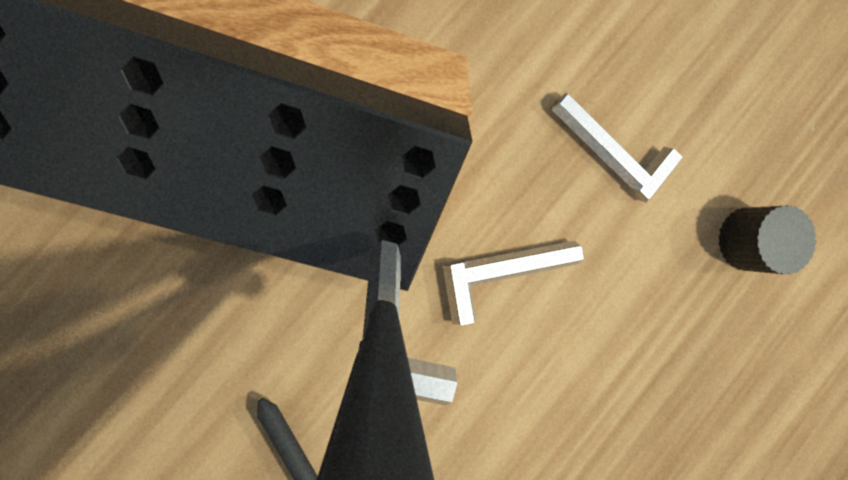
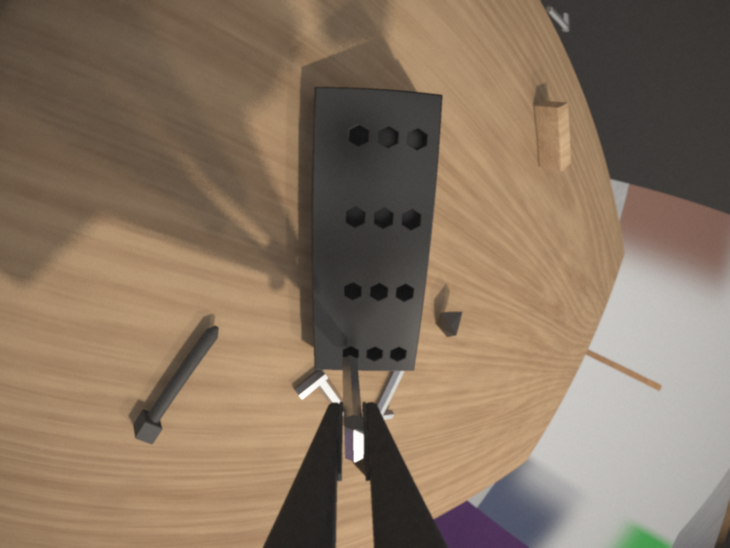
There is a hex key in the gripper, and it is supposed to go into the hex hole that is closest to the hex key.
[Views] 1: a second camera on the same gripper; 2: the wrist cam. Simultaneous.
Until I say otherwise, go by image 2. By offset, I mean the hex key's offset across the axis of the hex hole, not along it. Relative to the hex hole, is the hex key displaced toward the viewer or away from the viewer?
Toward the viewer
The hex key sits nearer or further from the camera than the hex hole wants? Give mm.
Nearer, 0.8 mm.
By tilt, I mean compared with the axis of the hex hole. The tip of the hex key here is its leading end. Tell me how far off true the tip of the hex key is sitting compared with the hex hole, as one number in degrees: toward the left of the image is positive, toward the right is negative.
2°
